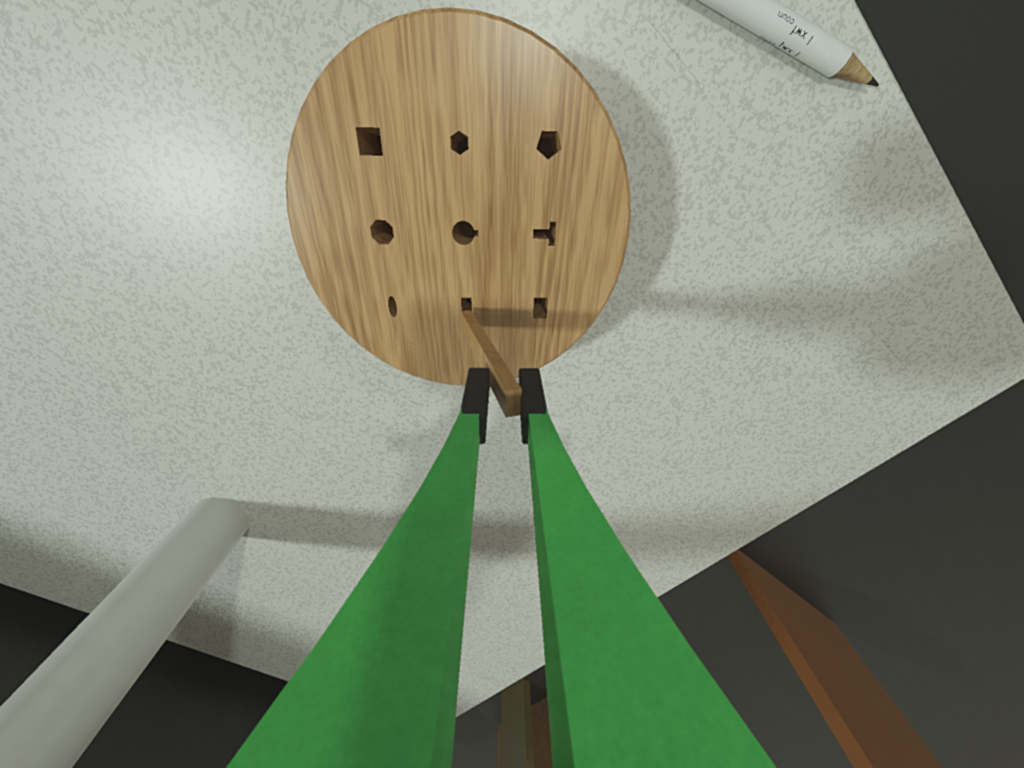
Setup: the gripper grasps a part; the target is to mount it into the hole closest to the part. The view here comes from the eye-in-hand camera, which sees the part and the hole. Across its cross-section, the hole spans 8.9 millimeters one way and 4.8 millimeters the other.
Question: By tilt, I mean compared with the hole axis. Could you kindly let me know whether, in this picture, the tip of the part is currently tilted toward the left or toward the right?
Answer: The tip is tilted toward the left.
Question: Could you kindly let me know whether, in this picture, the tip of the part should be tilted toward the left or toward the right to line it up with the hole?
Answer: The tip should be tilted toward the right.
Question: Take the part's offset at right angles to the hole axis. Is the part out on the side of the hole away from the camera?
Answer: Yes
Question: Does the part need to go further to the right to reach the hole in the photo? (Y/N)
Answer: N
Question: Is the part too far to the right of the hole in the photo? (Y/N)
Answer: Y
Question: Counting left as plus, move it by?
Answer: 1.5 mm
